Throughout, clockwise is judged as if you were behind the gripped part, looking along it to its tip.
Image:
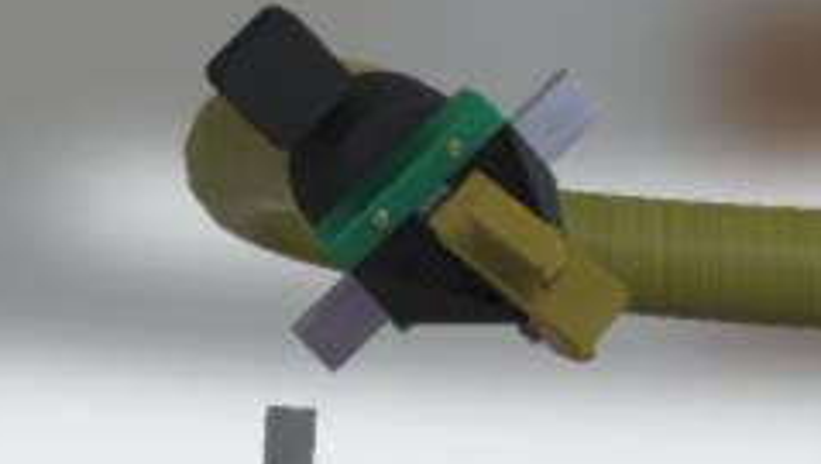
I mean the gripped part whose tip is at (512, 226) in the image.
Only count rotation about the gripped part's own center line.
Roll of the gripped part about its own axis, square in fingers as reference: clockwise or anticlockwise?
Clockwise
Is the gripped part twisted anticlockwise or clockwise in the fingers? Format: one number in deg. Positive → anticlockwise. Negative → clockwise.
-6
